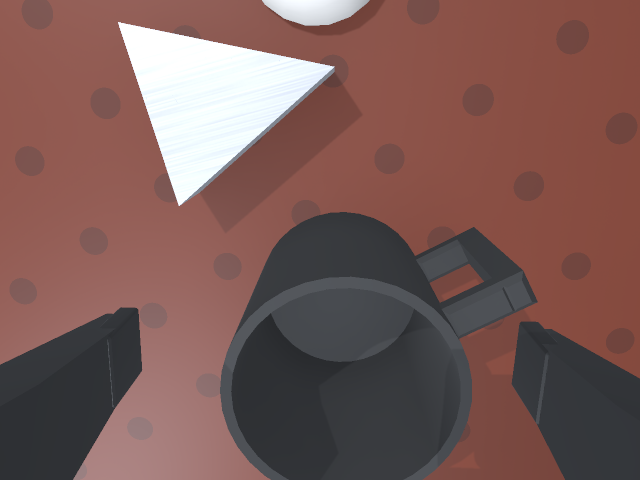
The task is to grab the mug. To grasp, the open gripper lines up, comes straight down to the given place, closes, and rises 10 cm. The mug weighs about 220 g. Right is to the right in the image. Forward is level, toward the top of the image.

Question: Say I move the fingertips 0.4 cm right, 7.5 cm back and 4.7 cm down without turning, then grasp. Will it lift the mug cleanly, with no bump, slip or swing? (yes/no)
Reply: no

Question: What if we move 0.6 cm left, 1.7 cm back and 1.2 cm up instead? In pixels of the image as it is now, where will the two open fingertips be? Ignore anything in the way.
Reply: [104, 424] and [497, 439]

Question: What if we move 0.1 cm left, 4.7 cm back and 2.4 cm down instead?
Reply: [176, 441] and [472, 453]

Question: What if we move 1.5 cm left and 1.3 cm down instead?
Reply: [105, 319] and [446, 331]

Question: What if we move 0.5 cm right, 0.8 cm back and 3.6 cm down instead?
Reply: [198, 314] and [492, 324]

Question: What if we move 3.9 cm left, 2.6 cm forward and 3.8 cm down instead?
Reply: [54, 209] and [357, 219]

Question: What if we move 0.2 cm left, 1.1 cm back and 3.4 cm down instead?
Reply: [174, 325] and [470, 335]
